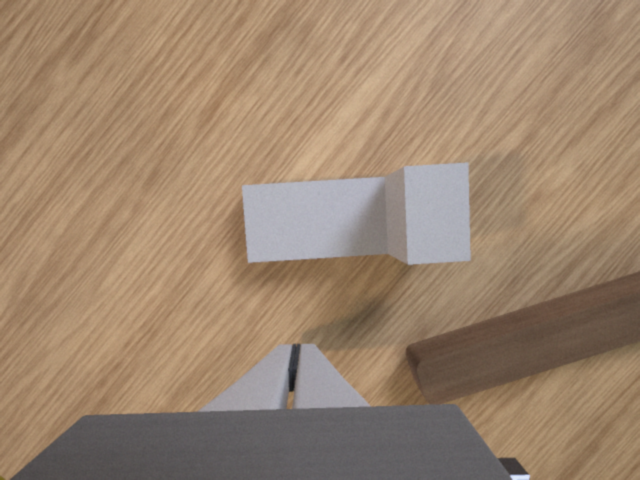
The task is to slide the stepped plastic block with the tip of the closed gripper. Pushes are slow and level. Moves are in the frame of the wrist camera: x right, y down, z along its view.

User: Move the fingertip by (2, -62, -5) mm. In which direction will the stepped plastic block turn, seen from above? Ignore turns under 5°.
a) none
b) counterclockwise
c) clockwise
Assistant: c

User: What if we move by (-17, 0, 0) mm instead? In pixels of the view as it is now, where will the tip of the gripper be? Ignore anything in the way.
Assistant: (259, 353)

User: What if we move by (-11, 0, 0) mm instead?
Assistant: (272, 353)

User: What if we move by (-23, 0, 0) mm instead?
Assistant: (246, 353)
